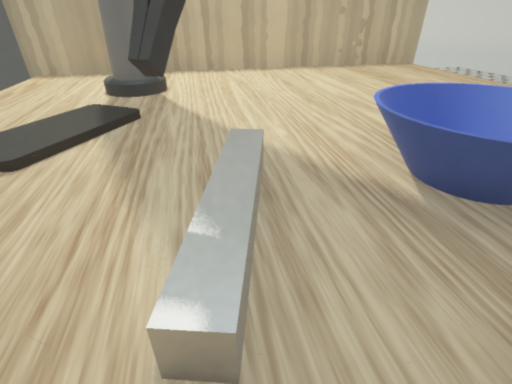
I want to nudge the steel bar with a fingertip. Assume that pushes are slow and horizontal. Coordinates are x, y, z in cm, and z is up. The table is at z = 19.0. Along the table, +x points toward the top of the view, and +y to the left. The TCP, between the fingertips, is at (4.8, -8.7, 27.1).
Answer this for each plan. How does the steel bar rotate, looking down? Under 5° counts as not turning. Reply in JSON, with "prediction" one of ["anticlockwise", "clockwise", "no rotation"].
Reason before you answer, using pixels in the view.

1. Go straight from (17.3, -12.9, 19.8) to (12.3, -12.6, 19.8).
Center of mass: (233, 203)
Path: (251, 132) to (246, 154)
Looking along the push, its line passes 0.1 cm right of the center of mass.
That leaves almost no lever to turn it.
Answer: {"prediction": "no rotation"}
